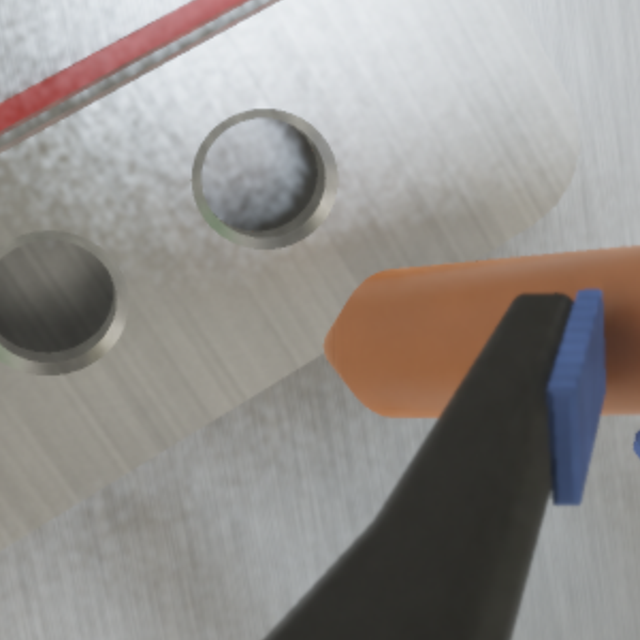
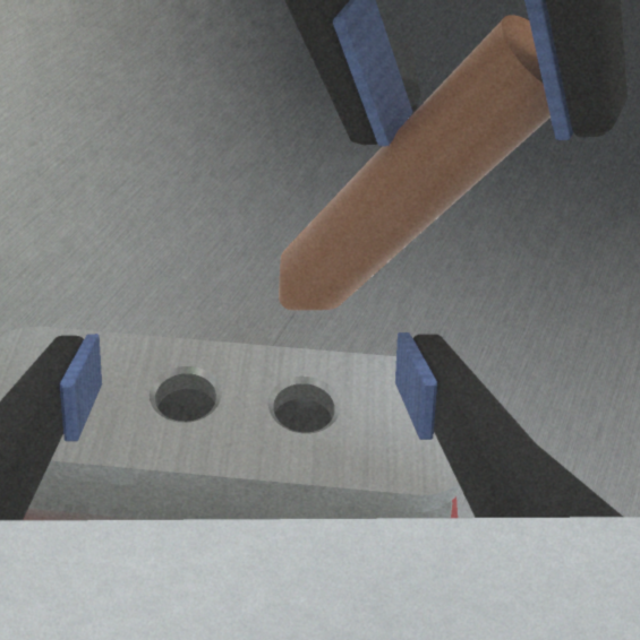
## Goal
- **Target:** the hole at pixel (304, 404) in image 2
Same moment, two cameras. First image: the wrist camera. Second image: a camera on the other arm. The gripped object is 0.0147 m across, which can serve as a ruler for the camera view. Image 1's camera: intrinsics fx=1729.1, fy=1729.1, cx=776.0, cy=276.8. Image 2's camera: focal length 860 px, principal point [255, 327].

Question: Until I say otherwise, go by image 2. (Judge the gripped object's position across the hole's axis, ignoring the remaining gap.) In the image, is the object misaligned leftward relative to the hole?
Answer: Yes

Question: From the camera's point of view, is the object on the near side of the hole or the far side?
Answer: The near side.

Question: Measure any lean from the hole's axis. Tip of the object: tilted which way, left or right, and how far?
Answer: 29.9° to the left

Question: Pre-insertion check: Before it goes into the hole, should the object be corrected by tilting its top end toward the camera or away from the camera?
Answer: Its top end should be tilted 5.0° away from the camera.
